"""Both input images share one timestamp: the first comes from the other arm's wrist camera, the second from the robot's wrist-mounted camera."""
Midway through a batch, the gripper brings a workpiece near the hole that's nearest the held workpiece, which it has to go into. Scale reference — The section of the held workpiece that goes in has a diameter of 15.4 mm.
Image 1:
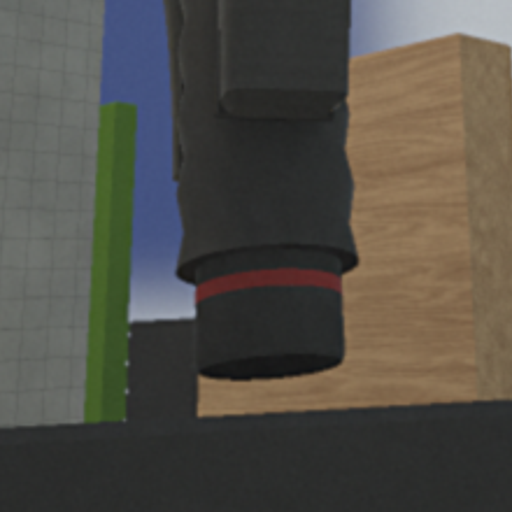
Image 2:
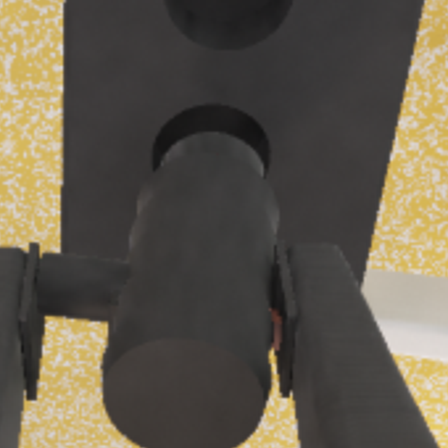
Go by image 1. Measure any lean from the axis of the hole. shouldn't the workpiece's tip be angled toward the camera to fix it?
no

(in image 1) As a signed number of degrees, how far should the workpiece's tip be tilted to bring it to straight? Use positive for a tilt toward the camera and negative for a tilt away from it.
-6°

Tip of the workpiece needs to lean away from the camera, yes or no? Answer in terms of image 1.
Yes
